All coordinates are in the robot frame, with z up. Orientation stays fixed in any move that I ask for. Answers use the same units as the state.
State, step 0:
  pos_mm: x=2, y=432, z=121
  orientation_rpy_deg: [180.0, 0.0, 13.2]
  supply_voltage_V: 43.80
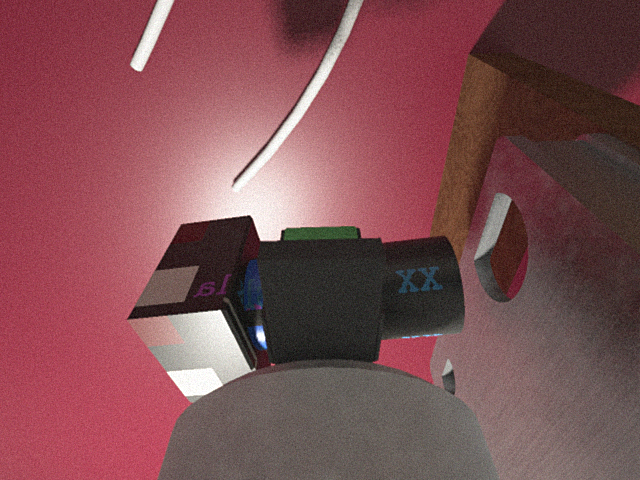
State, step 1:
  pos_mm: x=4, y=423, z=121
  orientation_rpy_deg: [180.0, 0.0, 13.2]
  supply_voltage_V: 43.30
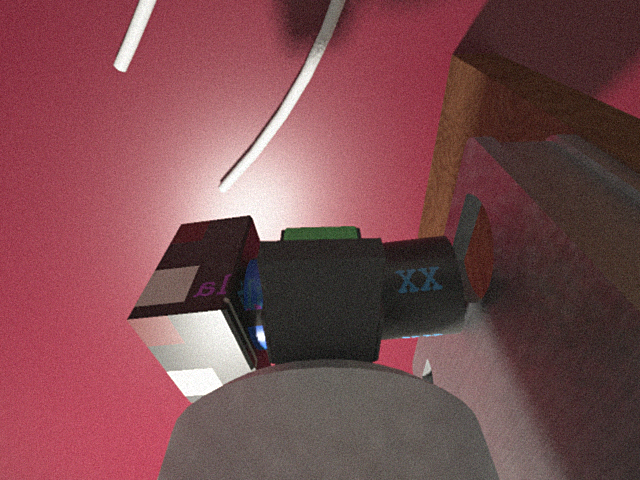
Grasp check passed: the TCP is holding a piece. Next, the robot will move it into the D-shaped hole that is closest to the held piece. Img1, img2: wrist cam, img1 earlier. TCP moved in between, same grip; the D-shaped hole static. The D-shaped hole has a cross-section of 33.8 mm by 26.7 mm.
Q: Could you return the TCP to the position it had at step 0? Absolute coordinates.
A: x=2, y=432, z=121
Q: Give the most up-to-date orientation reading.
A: [180.0, 0.0, 13.2]
